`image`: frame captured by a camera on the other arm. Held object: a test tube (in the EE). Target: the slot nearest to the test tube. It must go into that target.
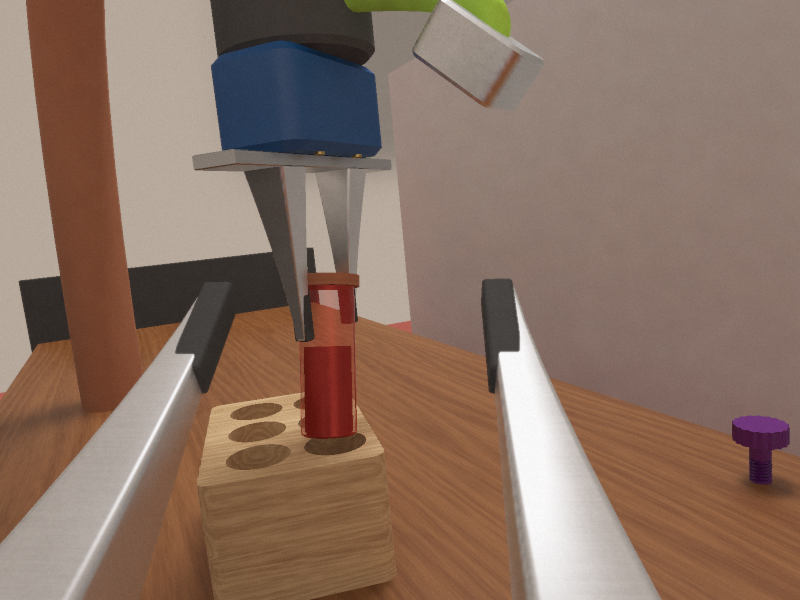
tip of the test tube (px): [329, 434]
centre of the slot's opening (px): [335, 442]
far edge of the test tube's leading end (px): [328, 431]
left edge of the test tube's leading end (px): [303, 435]
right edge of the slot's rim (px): [366, 438]
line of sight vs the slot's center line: 69°
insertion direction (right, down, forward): [0.09, 0.98, 0.15]
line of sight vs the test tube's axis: 82°
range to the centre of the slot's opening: 31.6 cm
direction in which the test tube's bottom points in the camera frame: [0.03, 1.00, -0.06]
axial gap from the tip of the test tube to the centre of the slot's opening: 4 mm
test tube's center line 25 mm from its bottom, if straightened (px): [323, 386]
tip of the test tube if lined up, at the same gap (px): [334, 435]
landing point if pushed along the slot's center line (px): [330, 442]
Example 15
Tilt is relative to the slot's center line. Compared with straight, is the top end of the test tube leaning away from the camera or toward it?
Away
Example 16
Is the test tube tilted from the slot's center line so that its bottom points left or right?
left
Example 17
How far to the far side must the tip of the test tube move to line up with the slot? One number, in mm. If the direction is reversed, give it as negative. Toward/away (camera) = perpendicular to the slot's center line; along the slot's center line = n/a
-2
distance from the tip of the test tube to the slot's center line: 3 mm
